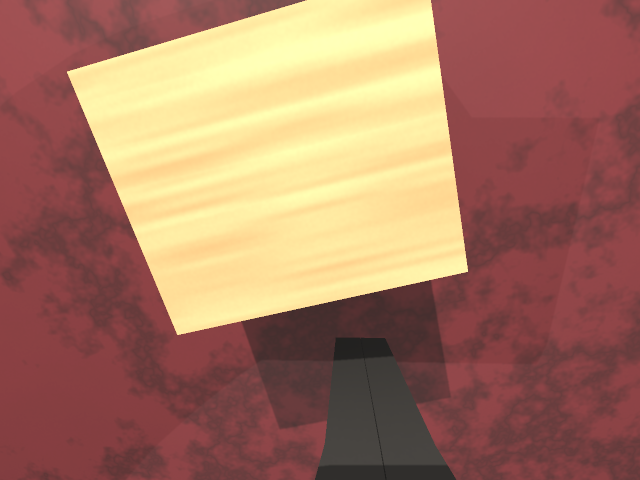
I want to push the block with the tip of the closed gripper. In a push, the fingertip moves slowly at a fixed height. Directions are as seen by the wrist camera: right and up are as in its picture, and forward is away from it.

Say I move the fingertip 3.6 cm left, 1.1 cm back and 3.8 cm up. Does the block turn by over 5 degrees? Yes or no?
Yes
